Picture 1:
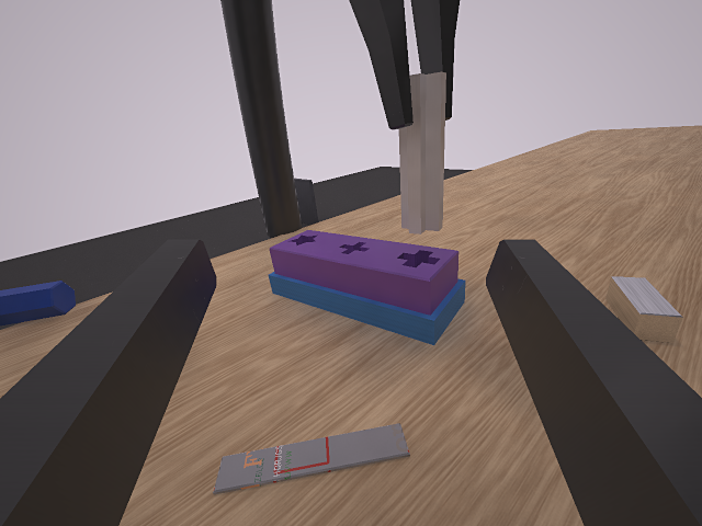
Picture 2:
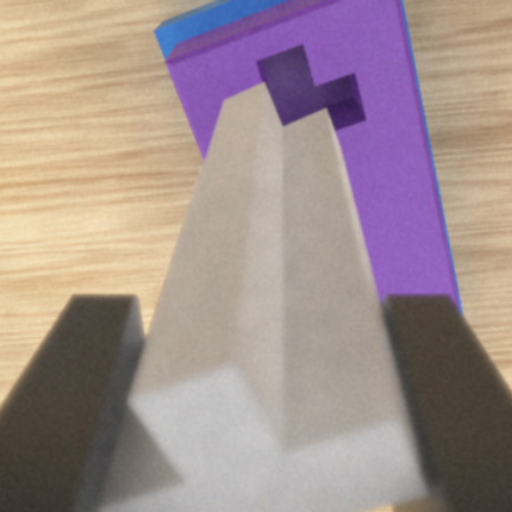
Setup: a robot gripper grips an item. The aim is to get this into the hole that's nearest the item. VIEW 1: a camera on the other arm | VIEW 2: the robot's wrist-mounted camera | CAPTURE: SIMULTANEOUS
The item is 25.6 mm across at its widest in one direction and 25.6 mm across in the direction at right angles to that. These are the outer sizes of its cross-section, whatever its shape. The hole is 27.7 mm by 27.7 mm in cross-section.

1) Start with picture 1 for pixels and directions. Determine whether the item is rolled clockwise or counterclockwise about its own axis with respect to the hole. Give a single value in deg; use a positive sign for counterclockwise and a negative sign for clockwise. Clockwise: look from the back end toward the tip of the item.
5
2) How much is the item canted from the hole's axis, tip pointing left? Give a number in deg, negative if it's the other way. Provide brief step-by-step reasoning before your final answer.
Tip at (421, 227)
50 mm back along its center line: (421, 149)
If it were straight, that would be at (420, 149)
The difference has a component of 1.2 px right
At about 1.69 px/mm, that's 1.2 / 1.69 = 0.7 mm
Its back end leans asin(0.7 / 50) = 1° that way, so its tip points left
Answer: 1
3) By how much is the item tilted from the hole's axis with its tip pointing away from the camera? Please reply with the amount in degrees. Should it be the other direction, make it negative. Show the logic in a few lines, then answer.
If it were straight, the item would be seen about 71° from end-on
It's seen about 73° from end-on
Its back end leans 73 - 71 = 2° away from the camera, so its tip points toward the camera
Answer: -2
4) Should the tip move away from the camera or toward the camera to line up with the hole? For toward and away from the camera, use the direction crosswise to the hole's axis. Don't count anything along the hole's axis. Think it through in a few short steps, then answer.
Picture 1: tip at (421, 227), hole at (418, 258)
Picture 2: tip at (271, 155), hole at (298, 118)
Let g be the gap along the axis, d the offset away from picture 1's camera, and s the offset to the right in picture 1
s ≈ 2.9 mm
In picture 1 it looks 20.4 mm out along the axis: 0.91 g + 0.41 d = 20.4
In picture 2 it looks -6.5 mm across the axis (right is positive): -0.85 d - 0.52 s = -6.5
Solving: g = 19.8 mm, d = 5.9 mm
Answer: toward
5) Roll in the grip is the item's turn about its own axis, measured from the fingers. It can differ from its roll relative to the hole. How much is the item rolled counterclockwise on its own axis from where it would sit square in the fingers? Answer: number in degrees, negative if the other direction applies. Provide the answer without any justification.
24
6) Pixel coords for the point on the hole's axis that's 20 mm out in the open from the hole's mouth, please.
(417, 230)
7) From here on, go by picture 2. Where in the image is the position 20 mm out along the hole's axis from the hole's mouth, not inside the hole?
(303, 145)
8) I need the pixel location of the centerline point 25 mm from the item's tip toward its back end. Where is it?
(269, 203)
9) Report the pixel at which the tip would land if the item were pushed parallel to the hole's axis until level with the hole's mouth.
(270, 128)
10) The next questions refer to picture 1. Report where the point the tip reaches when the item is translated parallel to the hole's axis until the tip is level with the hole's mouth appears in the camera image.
(422, 254)
